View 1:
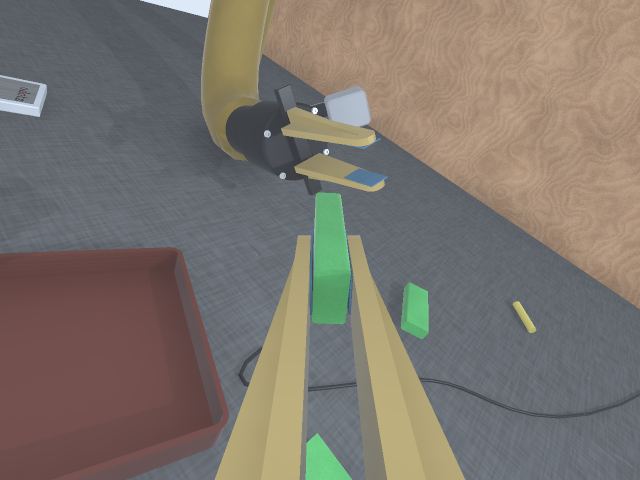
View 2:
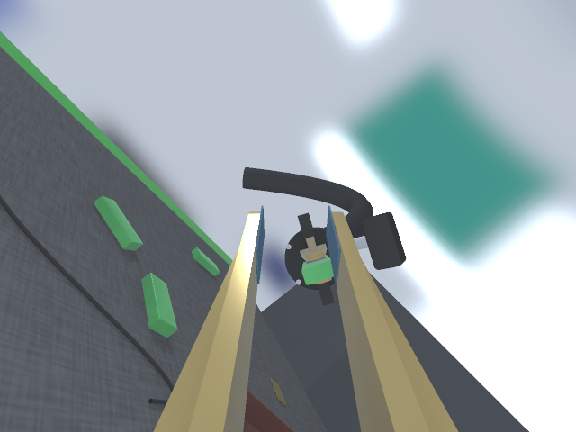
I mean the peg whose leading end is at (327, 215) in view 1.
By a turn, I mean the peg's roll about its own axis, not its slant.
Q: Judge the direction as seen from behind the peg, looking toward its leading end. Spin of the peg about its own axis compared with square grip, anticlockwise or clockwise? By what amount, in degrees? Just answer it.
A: 3° clockwise
